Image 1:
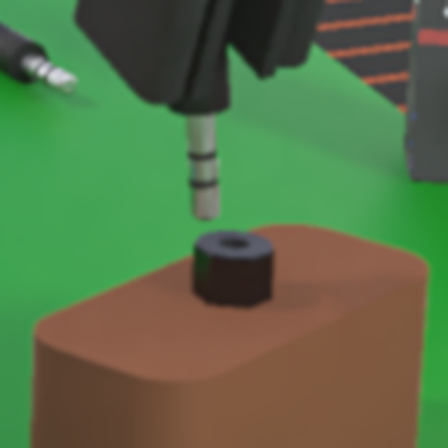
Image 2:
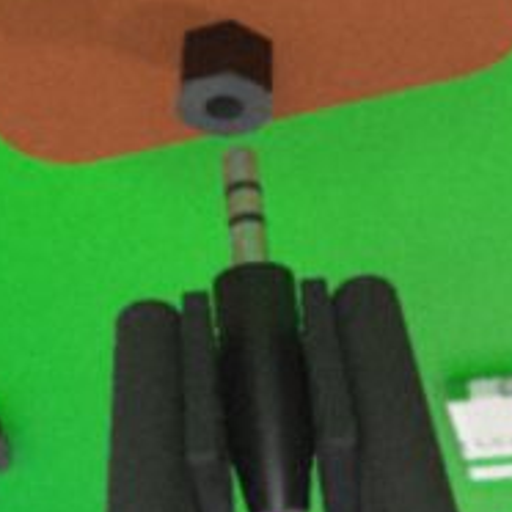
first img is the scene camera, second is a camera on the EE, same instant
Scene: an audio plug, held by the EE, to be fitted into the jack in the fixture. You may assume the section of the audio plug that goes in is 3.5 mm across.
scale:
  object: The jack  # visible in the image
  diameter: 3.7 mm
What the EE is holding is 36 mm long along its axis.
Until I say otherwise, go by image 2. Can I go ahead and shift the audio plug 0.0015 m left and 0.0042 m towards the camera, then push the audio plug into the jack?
No. Tilt the audio plug's rear end 6° left, pivoting on its leading end. Then make that move, and push it straight in.

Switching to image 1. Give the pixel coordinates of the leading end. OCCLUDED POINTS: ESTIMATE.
x=205, y=216

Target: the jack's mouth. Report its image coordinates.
x=234, y=243

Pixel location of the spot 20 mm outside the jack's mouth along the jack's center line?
x=242, y=80

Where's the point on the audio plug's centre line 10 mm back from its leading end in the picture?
x=201, y=137

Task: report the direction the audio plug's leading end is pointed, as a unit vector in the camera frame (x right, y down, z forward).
[0.10, 0.95, 0.29]

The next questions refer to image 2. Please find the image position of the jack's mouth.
x=224, y=107

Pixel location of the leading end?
x=239, y=153

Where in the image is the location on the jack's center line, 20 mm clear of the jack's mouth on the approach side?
x=218, y=297

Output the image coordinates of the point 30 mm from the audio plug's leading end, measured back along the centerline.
x=272, y=449

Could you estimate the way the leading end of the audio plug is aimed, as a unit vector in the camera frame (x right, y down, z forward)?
[-0.11, -0.89, 0.44]

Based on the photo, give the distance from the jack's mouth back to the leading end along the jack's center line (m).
0.0021 m

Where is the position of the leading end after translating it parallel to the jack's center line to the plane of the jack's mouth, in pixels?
x=239, y=135

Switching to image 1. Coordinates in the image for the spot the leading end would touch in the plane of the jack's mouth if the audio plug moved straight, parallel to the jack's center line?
x=204, y=233
